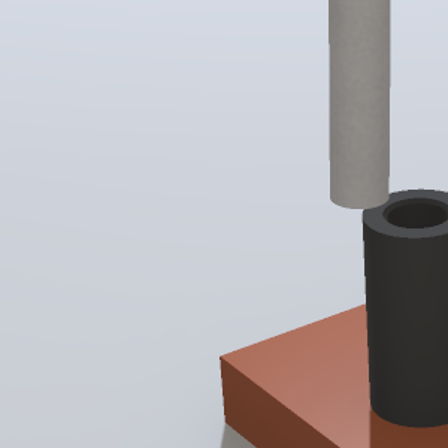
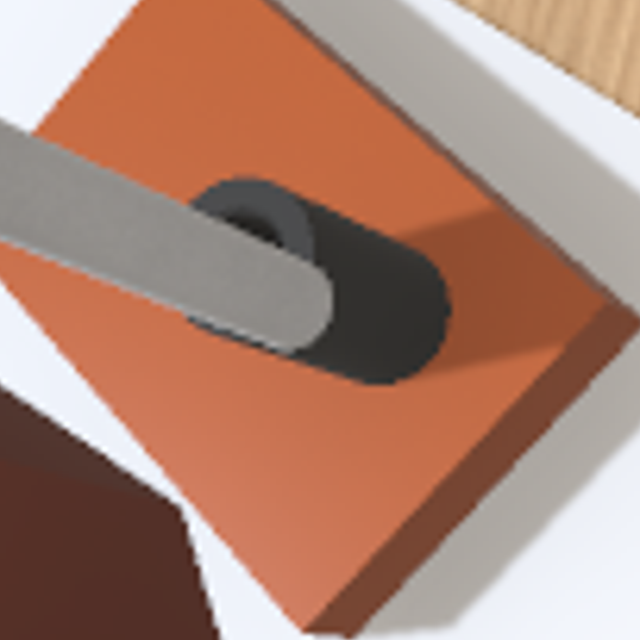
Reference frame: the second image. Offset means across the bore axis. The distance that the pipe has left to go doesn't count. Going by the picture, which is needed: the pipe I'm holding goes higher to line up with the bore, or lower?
higher
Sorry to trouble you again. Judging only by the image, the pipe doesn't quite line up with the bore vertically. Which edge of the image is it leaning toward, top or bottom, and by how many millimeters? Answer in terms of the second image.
Bottom, 2.2 mm
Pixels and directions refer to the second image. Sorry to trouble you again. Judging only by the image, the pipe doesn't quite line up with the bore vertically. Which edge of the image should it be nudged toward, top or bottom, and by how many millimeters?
Top, 2.2 mm
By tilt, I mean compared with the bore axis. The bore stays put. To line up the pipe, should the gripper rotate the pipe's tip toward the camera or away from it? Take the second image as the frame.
Rotate the tip 2° away from the camera.
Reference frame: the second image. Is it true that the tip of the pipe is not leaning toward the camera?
No
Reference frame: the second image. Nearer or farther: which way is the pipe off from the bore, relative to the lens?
Nearer
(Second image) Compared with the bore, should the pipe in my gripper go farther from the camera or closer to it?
It should go farther from the camera.
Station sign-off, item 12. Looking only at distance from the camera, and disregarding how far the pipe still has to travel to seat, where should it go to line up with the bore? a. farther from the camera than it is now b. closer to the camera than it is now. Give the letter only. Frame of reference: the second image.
a
